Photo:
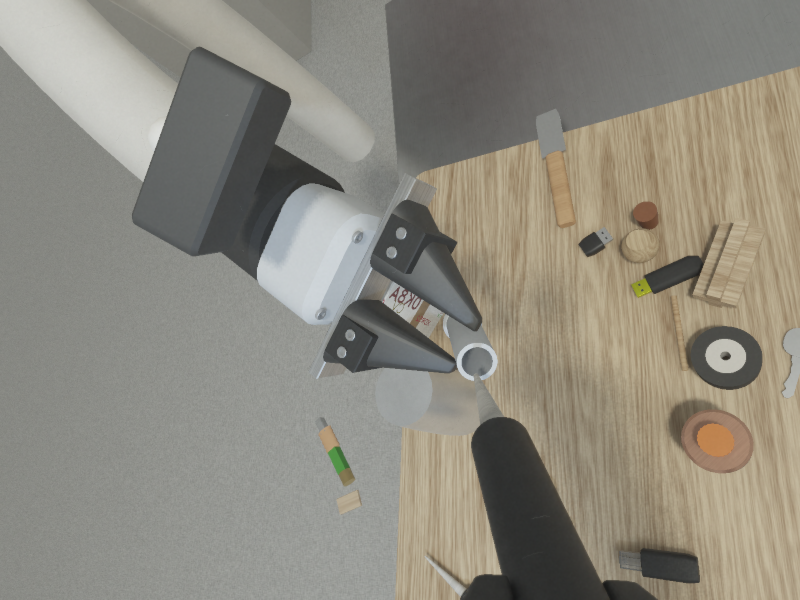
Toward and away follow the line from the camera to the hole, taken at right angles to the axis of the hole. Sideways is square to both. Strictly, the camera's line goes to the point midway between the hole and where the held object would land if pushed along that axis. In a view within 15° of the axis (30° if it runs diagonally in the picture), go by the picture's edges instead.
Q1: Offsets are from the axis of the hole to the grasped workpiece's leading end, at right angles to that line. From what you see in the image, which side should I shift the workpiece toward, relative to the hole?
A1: The right

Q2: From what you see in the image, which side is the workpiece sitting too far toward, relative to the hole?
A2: The left
